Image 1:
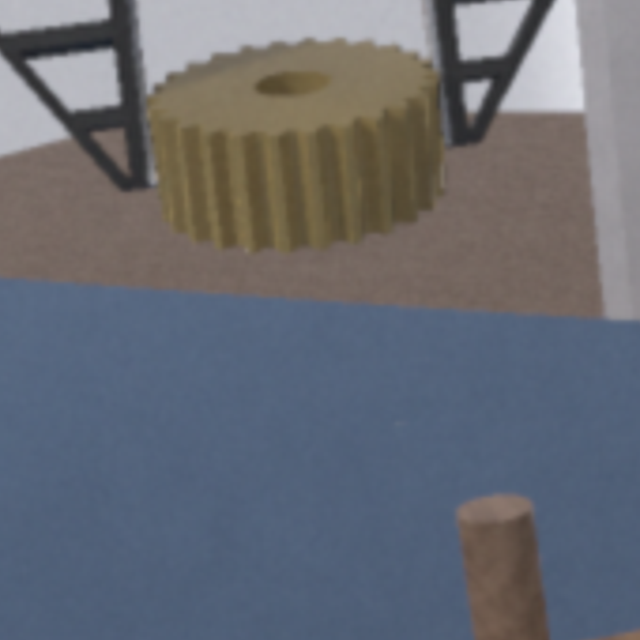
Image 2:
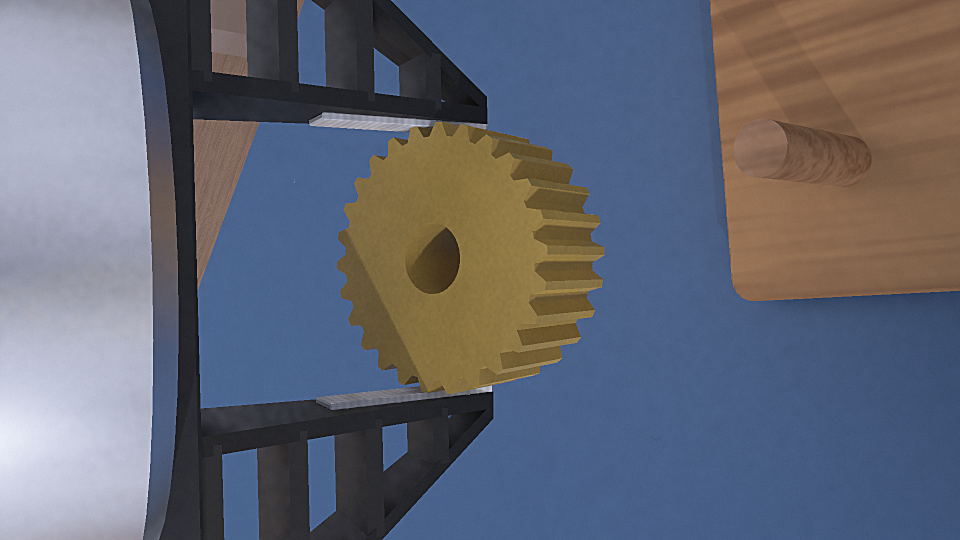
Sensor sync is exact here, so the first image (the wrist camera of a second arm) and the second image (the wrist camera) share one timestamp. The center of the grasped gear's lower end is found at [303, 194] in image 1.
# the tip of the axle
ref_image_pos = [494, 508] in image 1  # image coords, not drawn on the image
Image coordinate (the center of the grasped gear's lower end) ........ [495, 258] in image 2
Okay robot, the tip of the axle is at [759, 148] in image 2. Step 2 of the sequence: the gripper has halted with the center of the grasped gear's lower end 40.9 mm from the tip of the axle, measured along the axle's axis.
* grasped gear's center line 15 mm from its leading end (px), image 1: [293, 92]

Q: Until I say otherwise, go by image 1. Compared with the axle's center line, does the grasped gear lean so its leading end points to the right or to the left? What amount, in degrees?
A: left, 2°

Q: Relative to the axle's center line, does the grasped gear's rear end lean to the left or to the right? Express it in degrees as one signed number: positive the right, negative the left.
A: 2
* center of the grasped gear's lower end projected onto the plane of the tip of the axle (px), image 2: [646, 256]
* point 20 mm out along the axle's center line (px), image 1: [476, 364]
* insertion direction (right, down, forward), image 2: [0.74, -0.02, 0.67]
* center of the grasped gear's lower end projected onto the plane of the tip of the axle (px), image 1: [341, 474]
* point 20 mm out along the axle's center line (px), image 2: [695, 138]

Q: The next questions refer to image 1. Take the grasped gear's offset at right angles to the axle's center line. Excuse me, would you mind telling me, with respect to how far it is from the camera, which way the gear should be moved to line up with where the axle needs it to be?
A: Nearer the camera

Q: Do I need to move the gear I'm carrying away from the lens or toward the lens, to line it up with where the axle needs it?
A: I need to move it toward the lens.
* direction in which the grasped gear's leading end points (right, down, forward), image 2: [0.59, -0.01, 0.81]
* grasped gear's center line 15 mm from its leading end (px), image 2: [437, 258]

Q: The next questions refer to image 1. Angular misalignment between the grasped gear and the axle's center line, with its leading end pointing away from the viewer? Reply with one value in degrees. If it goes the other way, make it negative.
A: 12

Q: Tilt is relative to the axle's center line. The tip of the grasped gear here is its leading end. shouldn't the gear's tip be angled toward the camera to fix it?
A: yes
